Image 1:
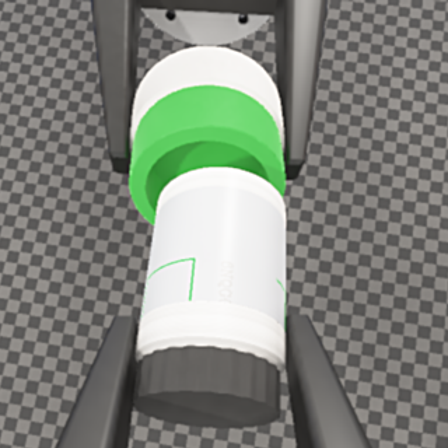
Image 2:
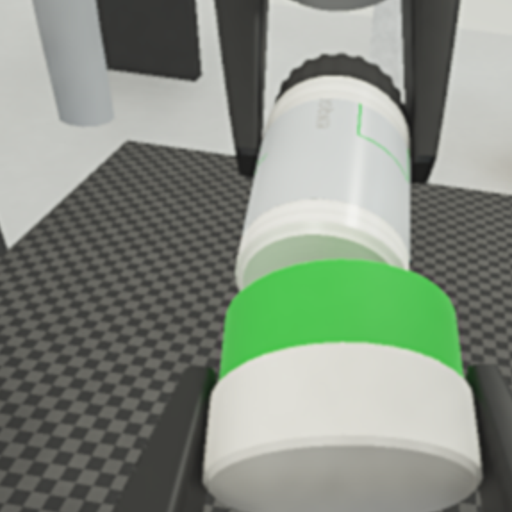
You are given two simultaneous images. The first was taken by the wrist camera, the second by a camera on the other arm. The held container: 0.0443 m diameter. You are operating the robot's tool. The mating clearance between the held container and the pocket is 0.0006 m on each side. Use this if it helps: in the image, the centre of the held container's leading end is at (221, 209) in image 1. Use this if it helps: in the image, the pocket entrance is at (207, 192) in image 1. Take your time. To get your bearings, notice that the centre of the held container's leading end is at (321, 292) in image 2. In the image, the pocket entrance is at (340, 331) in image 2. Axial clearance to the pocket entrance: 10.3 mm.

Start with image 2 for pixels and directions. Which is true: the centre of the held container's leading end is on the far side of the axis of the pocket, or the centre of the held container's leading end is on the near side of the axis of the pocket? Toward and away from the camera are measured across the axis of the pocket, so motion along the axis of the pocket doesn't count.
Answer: near side
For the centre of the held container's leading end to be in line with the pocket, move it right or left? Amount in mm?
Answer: 5 mm right
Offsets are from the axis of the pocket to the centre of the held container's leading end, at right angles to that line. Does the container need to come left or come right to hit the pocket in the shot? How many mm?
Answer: Right, 5 mm
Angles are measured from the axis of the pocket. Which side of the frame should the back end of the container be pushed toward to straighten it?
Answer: Left
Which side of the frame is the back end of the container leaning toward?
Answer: Right
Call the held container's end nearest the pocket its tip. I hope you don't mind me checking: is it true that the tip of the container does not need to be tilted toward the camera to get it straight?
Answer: Yes
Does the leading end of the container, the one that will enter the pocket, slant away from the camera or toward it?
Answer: toward
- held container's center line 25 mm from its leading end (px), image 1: (216, 270)
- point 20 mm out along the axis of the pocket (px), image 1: (207, 235)
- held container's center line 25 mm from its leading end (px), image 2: (328, 222)
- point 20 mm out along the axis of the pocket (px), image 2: (340, 267)
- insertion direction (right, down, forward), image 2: [0.01, 0.89, -0.46]
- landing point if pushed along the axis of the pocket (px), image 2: (321, 326)
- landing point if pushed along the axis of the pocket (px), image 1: (220, 188)
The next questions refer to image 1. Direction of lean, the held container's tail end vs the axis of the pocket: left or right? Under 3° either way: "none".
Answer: left
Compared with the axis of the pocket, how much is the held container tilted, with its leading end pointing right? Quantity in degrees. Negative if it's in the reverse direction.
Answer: 4.6
